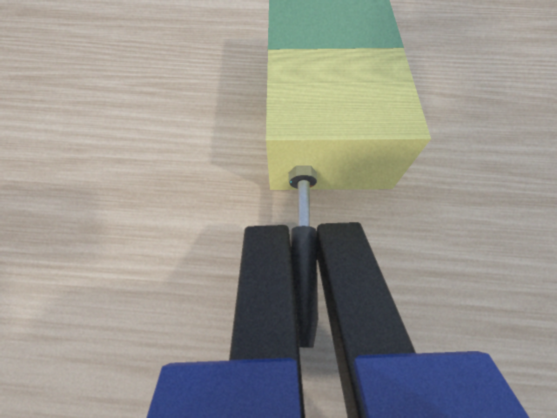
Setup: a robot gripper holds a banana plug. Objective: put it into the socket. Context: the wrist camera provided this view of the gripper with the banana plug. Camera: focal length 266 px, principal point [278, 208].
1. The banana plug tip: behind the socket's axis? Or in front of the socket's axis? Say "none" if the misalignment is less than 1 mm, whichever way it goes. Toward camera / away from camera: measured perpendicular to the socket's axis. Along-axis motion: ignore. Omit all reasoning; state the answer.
In front
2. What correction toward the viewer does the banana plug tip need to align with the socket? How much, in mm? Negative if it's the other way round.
-3.2
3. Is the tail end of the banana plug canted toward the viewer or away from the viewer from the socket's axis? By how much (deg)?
0.4 deg toward
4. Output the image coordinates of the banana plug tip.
[303, 181]
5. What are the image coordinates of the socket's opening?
[302, 182]
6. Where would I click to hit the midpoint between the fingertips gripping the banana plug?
[302, 238]
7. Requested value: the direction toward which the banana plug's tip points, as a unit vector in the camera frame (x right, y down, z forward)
[0.04, -0.91, 0.42]
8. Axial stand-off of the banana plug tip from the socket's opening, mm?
1.7 mm
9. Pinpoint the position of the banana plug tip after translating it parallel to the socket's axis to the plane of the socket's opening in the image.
[303, 177]
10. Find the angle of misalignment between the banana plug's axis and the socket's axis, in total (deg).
2.3
